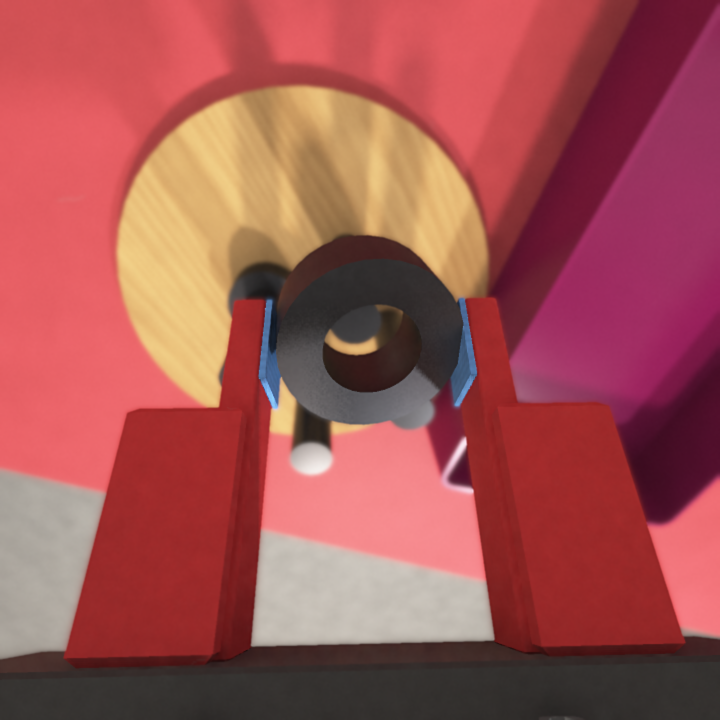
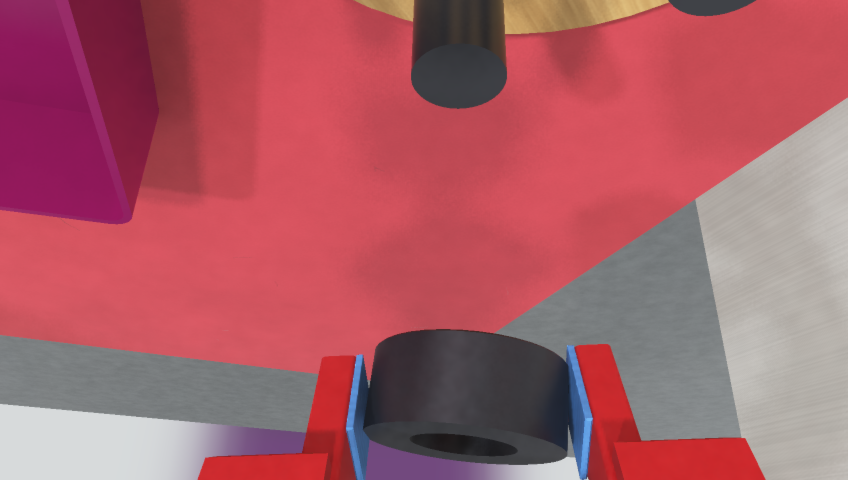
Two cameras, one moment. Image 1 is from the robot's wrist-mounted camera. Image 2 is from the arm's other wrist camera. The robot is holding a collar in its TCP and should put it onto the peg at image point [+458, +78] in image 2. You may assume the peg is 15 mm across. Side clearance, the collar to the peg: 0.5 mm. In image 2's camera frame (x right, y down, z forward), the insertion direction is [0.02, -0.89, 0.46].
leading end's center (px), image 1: (359, 316)
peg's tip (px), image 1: (355, 321)
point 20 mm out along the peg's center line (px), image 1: (359, 358)
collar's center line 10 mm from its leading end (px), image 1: (369, 343)
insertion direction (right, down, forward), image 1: [-0.07, -0.52, 0.85]
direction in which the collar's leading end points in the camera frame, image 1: [-0.16, -0.52, 0.84]
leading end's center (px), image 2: (470, 362)
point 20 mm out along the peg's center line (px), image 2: (459, 187)
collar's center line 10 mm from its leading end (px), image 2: (464, 426)
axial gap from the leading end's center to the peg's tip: 39.3 mm
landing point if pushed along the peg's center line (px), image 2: (468, 154)
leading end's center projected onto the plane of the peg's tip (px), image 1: (350, 251)
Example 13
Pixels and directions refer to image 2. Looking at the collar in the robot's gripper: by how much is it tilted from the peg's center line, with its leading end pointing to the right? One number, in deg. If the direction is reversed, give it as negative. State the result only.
+5
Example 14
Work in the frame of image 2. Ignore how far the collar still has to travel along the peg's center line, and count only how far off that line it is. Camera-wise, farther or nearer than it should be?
Farther
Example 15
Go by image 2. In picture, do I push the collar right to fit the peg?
No
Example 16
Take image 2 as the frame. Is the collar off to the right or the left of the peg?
It's off to the right.
